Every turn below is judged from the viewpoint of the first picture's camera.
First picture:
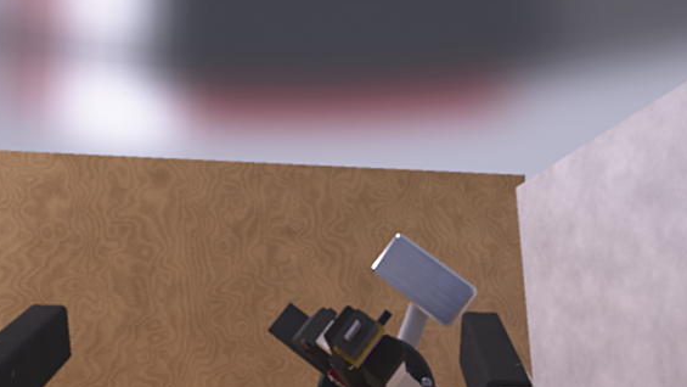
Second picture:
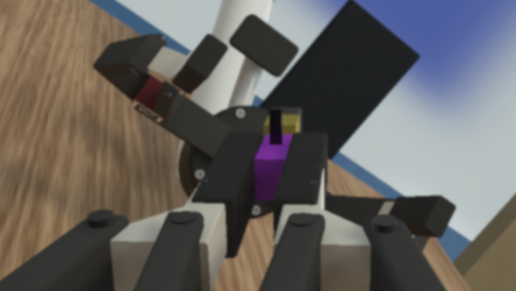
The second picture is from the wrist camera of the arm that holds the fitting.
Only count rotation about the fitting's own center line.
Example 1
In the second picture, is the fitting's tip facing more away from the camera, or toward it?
away
